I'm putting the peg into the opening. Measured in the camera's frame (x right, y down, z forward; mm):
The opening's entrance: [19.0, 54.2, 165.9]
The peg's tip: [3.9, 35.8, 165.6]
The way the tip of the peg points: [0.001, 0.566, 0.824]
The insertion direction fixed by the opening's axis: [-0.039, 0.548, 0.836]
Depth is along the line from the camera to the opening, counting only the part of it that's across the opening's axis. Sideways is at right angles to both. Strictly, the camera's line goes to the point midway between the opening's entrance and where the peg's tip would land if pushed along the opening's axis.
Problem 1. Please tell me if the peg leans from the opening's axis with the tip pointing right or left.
right

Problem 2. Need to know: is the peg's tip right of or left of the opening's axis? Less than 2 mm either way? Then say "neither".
left

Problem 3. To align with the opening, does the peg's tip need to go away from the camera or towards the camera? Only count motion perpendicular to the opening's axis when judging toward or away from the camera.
towards

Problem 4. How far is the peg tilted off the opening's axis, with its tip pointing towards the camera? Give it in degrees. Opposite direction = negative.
0
